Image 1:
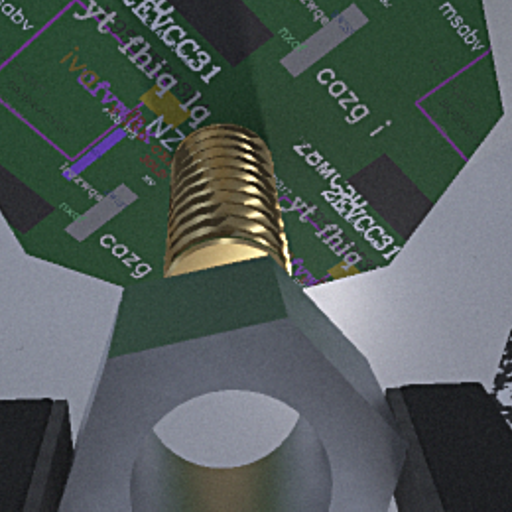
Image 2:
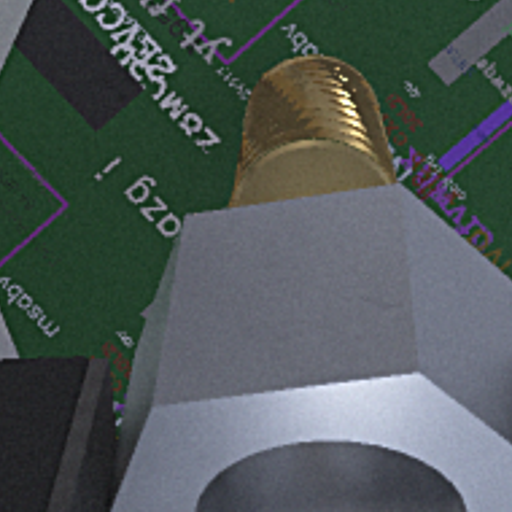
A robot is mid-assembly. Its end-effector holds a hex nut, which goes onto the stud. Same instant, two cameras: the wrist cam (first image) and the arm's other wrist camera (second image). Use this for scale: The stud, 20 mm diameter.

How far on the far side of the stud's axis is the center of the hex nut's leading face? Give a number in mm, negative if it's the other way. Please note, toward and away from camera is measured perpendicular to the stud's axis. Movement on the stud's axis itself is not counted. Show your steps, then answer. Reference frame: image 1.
Image 1: leading end at (224, 390), stud at (227, 290)
Image 2: leading end at (329, 322), stud at (315, 225)
Let g be the gap along the axis, d the offset away from image 1's camera, and s the offset to the right in image 1
s ≈ -1.0 mm
In image 1 it looks 11.7 mm out along the axis: 0.71 g + 0.7 d = 11.7
In image 2 it looks 8.3 mm out along the axis: 0.45 g - 0.89 d + 0.01 s = 8.3
Solving: g = 17.1 mm, d = -0.7 mm
Answer: -0.7
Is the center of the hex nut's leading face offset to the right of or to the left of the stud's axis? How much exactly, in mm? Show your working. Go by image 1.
Leading end at (224, 390), stud at (227, 290)
Gap along the axis ≈ 17.2 mm
Pushed straight on, it lands at (220, 287)
Its miss has a component of 6.9 px left
Scale that way ≈ 6.66 px/mm
Offset = 6.9 / 6.66 = 1.0 mm
Answer: 1.0 mm left
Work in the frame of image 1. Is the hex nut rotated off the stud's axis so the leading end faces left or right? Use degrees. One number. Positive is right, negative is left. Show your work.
Leading end at (224, 390)
10 mm back along its center line: (228, 442)
If it were straight, that would be at (226, 469)
The difference has a component of 2.7 px right
At about 8.92 px/mm, that's 2.7 / 8.92 = 0.3 mm
Its tail end leans asin(0.3 / 10) = 2° that way, so its leading end points left
Answer: -2
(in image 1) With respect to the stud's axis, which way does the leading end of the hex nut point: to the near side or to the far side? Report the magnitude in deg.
21 degrees to the far side
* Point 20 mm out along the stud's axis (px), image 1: (233, 413)
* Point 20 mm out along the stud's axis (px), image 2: (318, 334)
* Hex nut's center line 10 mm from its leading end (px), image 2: (330, 431)
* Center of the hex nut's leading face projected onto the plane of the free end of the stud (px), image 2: (325, 230)
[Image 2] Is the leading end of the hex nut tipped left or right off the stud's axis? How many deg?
2 degrees right
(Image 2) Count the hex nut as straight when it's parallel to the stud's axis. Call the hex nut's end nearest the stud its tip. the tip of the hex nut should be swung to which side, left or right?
left
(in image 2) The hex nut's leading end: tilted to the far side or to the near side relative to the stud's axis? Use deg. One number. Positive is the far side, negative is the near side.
-21
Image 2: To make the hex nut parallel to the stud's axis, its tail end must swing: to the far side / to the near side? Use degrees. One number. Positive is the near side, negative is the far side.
21
